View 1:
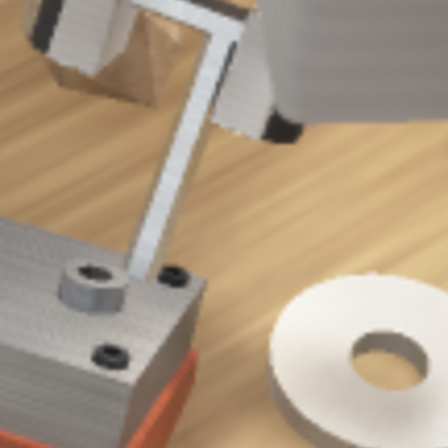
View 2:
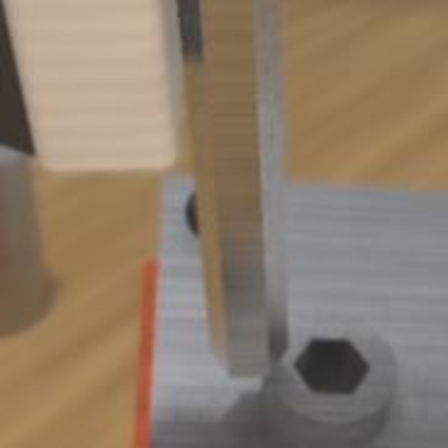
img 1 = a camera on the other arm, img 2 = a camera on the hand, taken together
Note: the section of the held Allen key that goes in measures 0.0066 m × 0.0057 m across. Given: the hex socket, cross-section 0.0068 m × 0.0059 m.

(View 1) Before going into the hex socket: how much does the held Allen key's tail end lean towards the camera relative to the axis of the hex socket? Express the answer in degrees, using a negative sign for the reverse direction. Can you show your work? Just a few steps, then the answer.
If it were straight, the held Allen key would be seen about 67° from end-on
It's seen about 66° from end-on
Its tail end leans 67 - 66 = 1° nearer to the camera, so its tip points further from the camera
Answer: 1

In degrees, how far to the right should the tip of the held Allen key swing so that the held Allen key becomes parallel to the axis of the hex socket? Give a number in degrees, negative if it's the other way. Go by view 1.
6
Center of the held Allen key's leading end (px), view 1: (138, 274)
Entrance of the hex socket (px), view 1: (95, 273)
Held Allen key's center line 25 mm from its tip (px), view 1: (185, 146)
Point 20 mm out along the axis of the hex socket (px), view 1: (119, 168)
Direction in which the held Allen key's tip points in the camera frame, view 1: [-0.28, 0.86, 0.43]
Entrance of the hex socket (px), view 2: (331, 366)
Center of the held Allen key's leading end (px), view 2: (249, 352)
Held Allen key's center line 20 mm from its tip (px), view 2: (240, 194)
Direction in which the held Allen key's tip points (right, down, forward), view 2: [0.00, 0.63, 0.78]
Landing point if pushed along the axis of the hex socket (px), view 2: (248, 366)
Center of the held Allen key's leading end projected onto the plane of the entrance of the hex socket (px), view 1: (136, 285)

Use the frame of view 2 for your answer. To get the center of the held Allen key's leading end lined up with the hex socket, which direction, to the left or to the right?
Right

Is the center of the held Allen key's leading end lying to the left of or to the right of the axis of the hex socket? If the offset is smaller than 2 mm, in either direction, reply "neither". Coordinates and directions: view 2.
Left
